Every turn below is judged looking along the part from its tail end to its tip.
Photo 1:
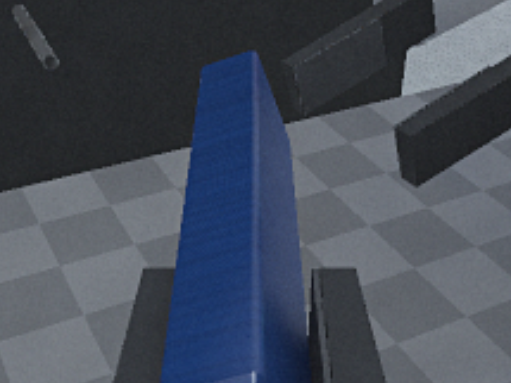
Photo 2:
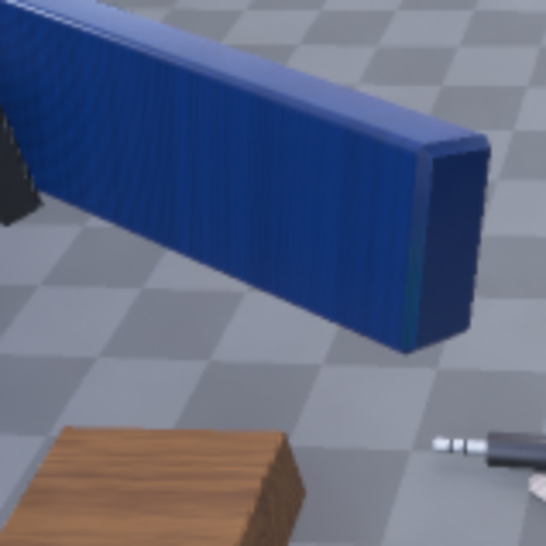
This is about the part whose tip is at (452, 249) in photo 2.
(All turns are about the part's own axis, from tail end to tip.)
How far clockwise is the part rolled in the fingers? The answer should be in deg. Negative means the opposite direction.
-19.5
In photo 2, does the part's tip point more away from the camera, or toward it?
Toward
